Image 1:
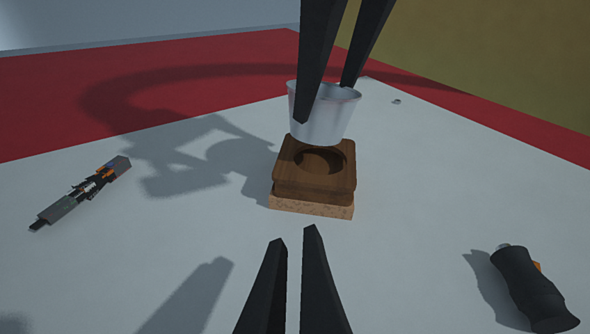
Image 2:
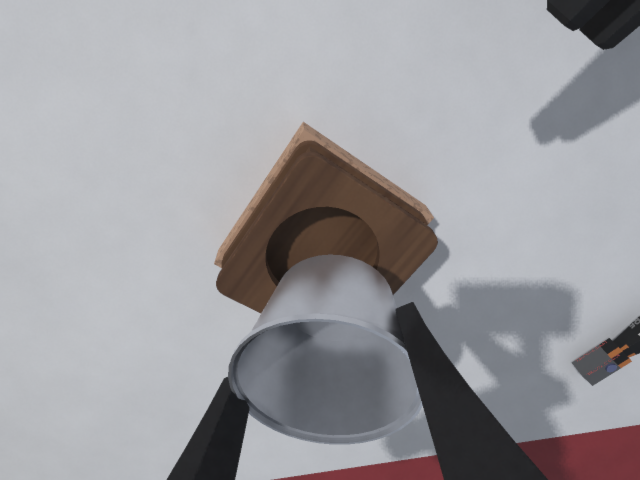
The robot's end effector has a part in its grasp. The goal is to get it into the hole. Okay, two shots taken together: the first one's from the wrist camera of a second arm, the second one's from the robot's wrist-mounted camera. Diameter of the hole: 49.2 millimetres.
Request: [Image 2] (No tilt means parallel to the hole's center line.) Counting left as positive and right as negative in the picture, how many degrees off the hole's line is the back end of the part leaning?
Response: 10°

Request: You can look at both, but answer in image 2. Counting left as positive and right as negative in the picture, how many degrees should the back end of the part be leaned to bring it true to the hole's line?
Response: -10°

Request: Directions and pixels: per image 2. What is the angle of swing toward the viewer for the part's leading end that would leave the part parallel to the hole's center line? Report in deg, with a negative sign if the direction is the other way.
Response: -5

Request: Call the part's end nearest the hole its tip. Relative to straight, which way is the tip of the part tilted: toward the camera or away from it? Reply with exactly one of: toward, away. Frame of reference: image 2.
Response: toward

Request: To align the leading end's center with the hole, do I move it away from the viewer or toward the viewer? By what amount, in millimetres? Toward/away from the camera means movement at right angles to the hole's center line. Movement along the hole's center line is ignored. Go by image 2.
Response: toward, 6.7 mm

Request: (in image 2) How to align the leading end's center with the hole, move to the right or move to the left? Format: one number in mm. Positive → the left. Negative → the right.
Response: 2.4

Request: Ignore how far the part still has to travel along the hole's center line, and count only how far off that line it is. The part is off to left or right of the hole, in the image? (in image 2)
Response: Right

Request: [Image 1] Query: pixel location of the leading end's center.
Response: (315, 135)

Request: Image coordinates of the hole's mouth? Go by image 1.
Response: (320, 158)

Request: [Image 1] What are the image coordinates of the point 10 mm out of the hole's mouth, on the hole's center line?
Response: (321, 148)

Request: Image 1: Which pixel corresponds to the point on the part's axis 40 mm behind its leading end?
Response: (323, 89)

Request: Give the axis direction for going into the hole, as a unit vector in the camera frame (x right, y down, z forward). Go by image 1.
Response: [-0.04, 0.79, 0.61]

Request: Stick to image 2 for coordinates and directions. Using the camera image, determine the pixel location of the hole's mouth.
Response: (322, 258)

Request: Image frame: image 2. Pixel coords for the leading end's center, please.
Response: (334, 301)

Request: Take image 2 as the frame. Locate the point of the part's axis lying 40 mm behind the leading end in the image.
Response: (325, 388)

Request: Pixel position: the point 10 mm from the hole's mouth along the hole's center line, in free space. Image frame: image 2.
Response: (324, 271)

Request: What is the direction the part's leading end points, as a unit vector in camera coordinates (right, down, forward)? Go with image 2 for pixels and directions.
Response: [0.10, -0.57, 0.82]

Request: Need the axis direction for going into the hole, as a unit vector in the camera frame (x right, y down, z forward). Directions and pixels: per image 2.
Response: [-0.06, -0.48, 0.88]

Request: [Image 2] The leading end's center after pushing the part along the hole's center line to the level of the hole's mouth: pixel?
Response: (330, 271)

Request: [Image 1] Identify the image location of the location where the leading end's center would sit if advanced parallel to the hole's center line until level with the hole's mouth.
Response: (313, 155)
